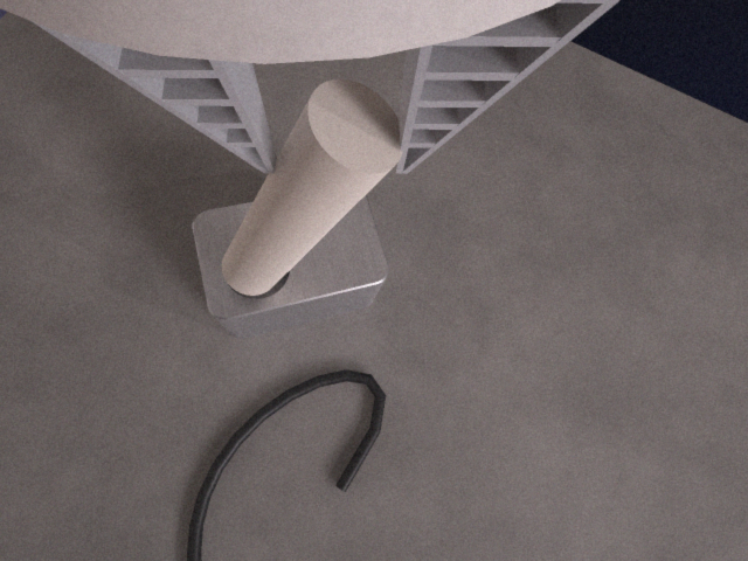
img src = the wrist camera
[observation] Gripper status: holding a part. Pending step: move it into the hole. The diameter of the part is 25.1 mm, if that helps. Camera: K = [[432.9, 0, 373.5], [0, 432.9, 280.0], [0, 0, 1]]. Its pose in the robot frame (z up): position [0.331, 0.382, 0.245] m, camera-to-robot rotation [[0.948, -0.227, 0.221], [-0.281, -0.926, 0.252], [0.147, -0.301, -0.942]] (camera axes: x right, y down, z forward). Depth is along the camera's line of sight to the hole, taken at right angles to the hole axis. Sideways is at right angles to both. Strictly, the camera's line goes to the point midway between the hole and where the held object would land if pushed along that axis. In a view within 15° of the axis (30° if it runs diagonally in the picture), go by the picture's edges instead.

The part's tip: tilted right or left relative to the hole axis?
Left

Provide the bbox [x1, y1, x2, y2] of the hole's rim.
[223, 238, 289, 298]

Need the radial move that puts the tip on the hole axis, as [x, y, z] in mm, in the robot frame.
[2.4, 2.7, 0.0]

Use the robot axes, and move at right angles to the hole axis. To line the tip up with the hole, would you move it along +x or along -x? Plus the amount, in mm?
+x, 2 mm

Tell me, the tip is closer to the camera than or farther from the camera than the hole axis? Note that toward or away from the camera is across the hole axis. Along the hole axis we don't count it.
Closer

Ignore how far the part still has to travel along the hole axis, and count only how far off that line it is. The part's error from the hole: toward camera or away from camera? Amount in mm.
Toward camera, 2 mm.

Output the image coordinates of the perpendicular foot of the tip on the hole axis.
(255, 261)

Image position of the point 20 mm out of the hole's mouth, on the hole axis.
(252, 252)

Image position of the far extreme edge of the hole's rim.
(247, 239)

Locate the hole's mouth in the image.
(257, 267)

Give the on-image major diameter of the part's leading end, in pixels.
58 px

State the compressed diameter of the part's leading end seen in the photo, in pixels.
52 px

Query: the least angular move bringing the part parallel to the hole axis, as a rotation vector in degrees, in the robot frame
[-5, -19, 0]

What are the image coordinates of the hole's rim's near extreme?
(267, 297)

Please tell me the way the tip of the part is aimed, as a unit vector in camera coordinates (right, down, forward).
[-0.47, 0.28, 0.84]

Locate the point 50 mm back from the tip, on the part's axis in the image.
(284, 224)

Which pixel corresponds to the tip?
(251, 268)

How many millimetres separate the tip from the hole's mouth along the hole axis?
9 mm

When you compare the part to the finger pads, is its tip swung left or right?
Left

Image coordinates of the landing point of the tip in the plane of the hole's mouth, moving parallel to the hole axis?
(253, 274)
